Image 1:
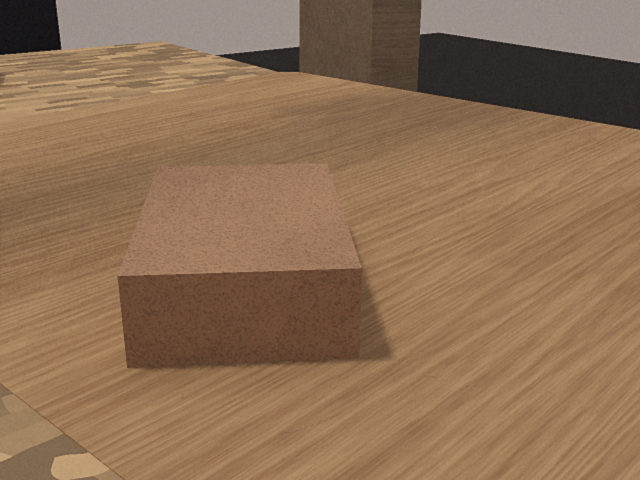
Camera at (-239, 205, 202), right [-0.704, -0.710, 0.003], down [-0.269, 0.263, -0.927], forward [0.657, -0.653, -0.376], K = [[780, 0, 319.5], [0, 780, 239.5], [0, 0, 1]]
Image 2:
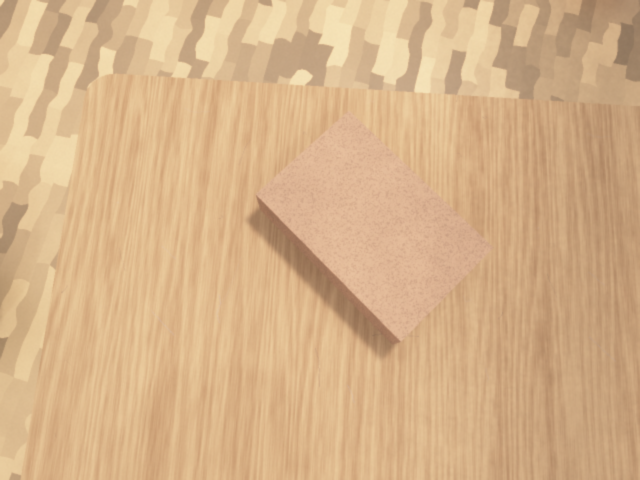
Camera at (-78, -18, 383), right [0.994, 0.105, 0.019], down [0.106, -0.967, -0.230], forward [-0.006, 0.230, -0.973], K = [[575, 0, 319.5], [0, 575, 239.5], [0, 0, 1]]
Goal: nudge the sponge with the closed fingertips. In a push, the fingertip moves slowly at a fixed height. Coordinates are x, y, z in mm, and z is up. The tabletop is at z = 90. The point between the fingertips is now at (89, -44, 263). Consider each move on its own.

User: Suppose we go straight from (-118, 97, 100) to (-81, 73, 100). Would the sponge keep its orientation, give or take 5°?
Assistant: Yes

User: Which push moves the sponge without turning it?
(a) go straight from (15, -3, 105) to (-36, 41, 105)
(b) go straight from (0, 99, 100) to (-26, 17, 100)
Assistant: (a)

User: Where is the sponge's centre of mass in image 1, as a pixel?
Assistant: (243, 248)
